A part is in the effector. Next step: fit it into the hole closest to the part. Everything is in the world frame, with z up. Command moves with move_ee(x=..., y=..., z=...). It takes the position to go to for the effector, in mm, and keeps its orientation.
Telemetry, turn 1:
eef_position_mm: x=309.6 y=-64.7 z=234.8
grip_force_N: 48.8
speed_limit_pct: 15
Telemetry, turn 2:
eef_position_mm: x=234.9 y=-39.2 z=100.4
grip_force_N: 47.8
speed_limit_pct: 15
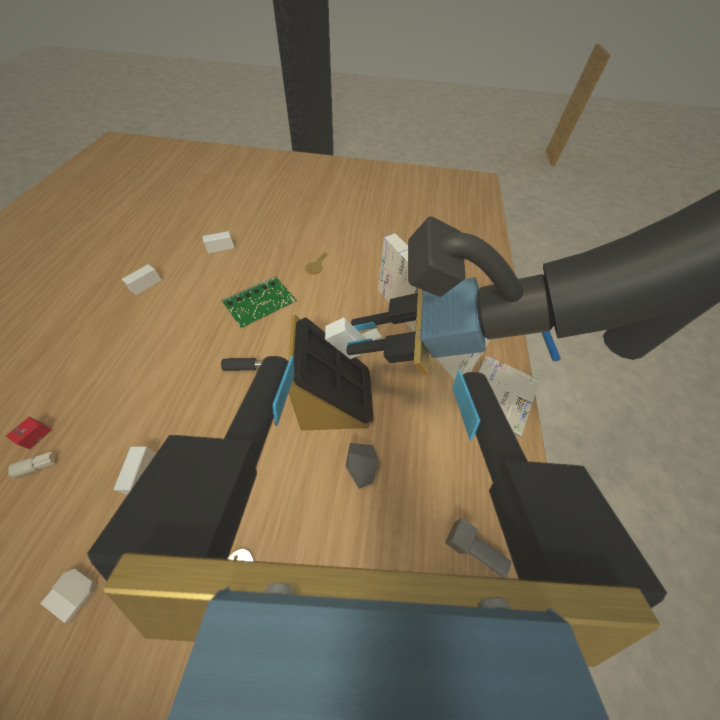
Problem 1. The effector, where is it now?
x=234.9 y=-39.2 z=100.4
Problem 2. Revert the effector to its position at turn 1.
move_ee(x=309.6, y=-64.7, z=234.8)
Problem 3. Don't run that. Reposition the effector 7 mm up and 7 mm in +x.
move_ee(x=241.9, y=-39.2, z=107.4)
